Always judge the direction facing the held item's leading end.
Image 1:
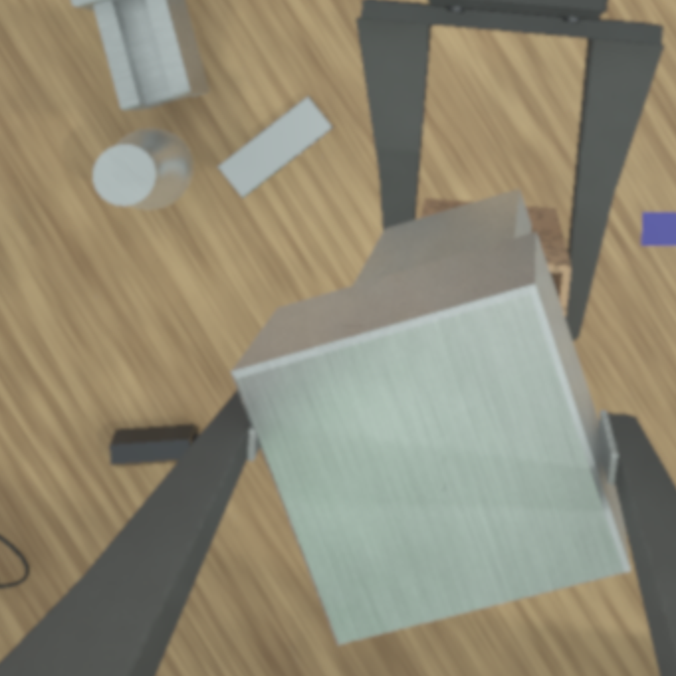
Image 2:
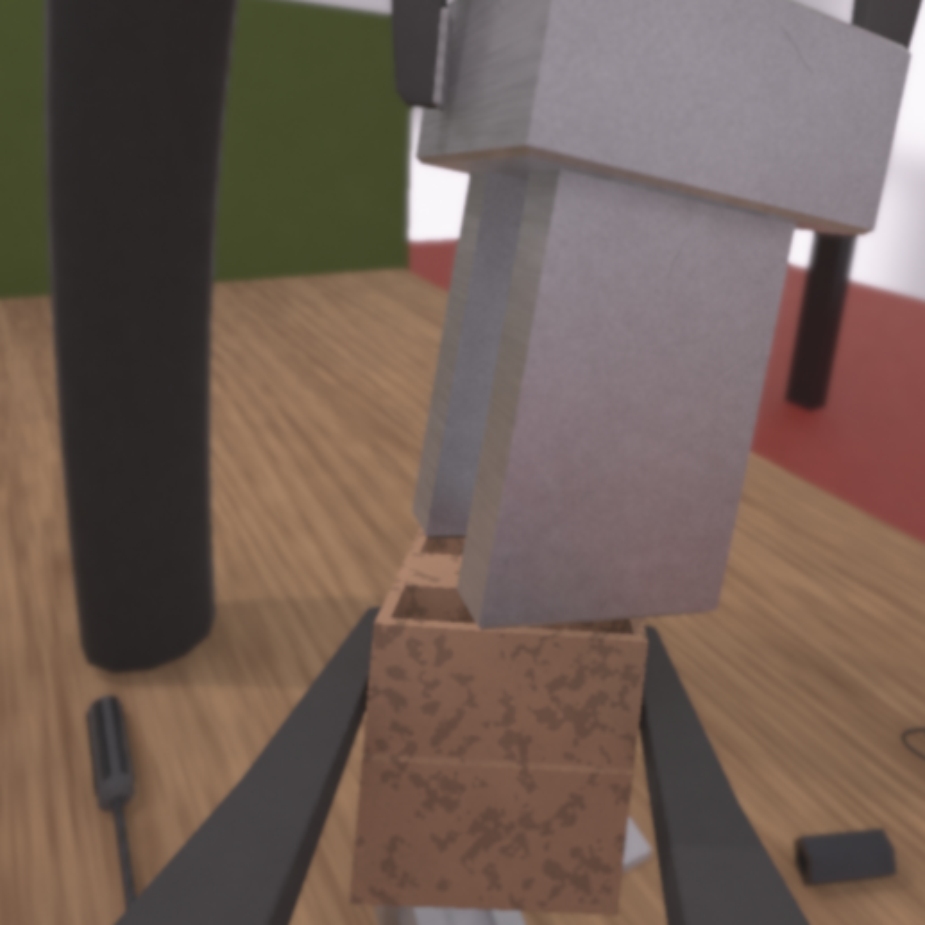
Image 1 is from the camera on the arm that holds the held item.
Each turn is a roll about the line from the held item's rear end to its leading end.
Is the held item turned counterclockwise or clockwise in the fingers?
Clockwise

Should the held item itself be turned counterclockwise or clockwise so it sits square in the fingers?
Counterclockwise
